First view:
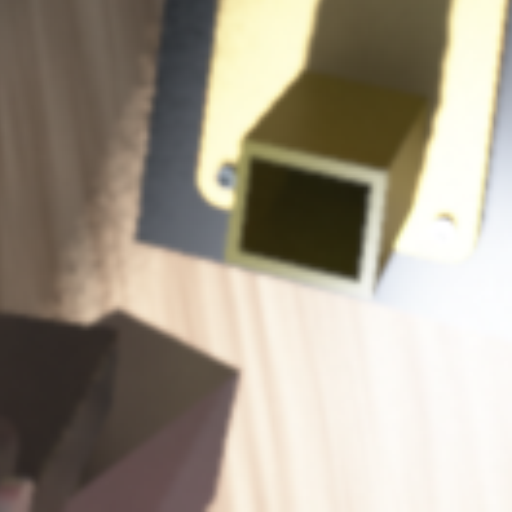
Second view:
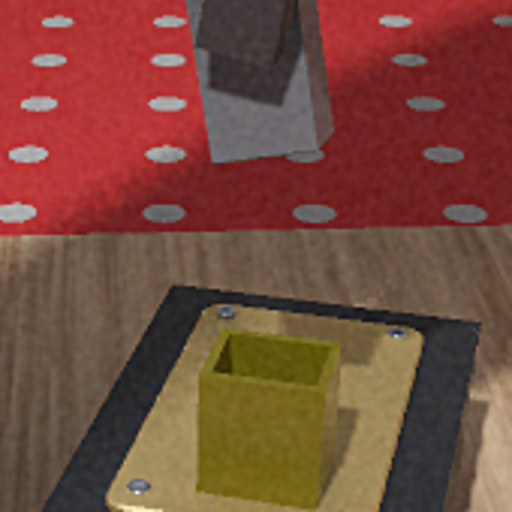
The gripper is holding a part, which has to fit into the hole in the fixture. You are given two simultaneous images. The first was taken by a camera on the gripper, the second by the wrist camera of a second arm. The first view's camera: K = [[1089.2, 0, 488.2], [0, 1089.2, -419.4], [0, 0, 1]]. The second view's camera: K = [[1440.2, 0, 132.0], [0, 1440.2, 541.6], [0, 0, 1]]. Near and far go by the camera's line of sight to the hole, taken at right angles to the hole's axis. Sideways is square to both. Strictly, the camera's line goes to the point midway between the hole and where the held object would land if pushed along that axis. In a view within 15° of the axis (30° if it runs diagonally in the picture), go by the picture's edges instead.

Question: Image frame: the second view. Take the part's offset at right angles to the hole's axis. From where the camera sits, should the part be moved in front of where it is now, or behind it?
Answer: in front
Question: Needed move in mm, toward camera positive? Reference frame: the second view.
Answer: 1.0 mm
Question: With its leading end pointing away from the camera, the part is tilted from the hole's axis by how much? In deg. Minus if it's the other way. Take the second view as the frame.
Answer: -11
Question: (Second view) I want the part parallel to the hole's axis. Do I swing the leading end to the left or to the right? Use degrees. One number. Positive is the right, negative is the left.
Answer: -12
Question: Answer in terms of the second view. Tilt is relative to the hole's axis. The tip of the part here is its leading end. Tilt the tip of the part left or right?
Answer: Left
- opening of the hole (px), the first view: x=304, y=218
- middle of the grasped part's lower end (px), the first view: x=166, y=399
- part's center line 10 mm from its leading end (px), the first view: x=99, y=447
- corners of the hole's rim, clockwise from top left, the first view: x=250, y=154, x=372, y=183, x=360, y=283, x=237, y=252
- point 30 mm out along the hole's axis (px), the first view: x=209, y=365
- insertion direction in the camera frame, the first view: [0.19, 0.03, 0.98]
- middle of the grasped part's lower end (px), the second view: x=274, y=149
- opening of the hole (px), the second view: x=272, y=359
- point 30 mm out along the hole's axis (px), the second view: x=281, y=194
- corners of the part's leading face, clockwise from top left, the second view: x=212, y=165, x=233, y=147, x=334, y=133, x=318, y=151
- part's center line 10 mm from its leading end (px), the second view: x=264, y=84
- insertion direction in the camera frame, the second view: [0.01, 0.79, 0.61]
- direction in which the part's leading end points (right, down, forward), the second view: [0.19, 0.89, 0.41]
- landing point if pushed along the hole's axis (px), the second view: x=263, y=355
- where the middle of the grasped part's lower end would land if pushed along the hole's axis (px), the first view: x=294, y=210
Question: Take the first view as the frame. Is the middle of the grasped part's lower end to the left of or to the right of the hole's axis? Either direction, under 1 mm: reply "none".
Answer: left
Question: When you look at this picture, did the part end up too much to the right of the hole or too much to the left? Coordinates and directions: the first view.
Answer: left
